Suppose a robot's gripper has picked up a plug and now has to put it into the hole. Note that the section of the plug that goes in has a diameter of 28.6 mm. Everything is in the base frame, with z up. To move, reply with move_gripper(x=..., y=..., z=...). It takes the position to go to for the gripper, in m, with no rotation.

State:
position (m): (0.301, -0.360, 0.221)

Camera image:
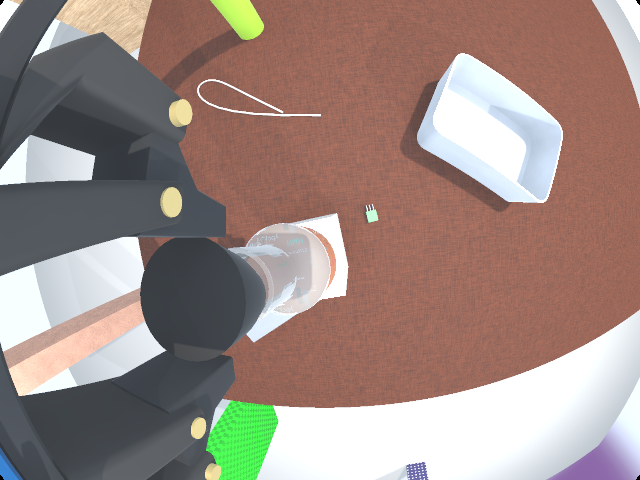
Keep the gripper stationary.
move_gripper(x=0.301, y=-0.360, z=0.221)
